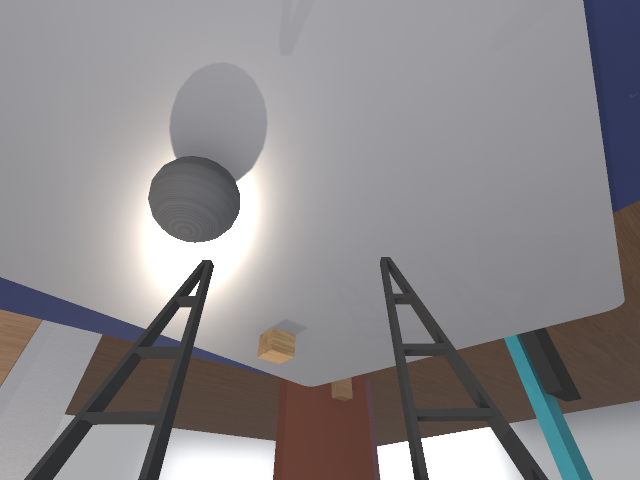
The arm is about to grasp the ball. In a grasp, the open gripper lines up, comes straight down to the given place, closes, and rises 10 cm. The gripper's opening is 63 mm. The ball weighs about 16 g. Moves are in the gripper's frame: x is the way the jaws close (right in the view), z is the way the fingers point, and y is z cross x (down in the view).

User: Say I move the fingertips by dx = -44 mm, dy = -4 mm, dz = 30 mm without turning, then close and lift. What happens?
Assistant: It's held firmly, and lifts cleanly.

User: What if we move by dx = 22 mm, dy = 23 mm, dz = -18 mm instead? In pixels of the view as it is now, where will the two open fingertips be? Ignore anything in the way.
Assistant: (273, 333) and (434, 331)

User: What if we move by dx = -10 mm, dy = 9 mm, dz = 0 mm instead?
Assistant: (194, 277) and (352, 275)

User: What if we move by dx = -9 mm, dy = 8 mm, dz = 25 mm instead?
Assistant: (210, 228) and (351, 226)

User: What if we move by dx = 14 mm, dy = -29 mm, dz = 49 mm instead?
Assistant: (254, 124) and (408, 121)

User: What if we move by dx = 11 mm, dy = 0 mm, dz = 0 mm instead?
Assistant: (240, 262) and (408, 259)

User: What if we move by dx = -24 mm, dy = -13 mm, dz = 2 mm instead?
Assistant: (137, 237) and (316, 234)

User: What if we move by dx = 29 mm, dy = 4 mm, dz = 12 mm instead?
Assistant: (291, 244) and (445, 242)
